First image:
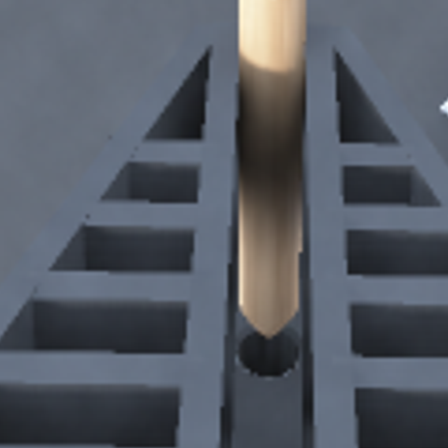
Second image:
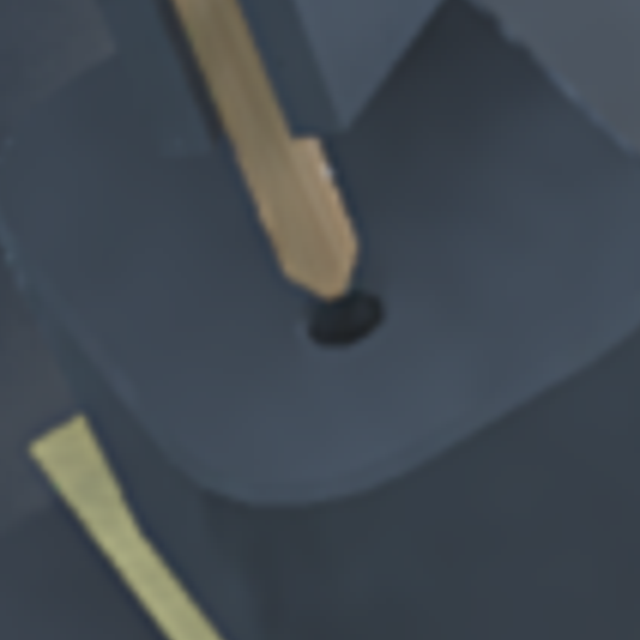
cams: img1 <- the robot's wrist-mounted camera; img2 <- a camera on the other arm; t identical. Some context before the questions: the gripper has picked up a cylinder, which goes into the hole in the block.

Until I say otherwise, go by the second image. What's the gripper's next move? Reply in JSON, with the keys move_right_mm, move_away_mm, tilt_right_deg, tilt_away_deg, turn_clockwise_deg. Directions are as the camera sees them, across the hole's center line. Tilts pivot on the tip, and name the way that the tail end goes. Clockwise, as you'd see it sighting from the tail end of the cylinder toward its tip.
{"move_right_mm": 0.0, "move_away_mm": 0.0, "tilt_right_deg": 0, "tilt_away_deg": 0, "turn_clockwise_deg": 0}

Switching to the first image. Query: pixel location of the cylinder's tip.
(268, 328)

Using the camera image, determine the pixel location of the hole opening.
(268, 348)

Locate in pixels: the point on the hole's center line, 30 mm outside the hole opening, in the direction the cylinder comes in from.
(272, 58)

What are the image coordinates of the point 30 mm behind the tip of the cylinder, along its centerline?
(272, 32)

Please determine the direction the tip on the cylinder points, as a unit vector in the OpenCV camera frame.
[-0.01, 0.85, 0.53]

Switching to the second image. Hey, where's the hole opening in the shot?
(342, 314)

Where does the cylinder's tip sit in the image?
(332, 287)

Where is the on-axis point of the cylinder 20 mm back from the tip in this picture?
(235, 43)

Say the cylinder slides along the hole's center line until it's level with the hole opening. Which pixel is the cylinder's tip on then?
(342, 314)

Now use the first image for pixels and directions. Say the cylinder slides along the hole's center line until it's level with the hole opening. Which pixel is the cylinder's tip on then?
(268, 348)
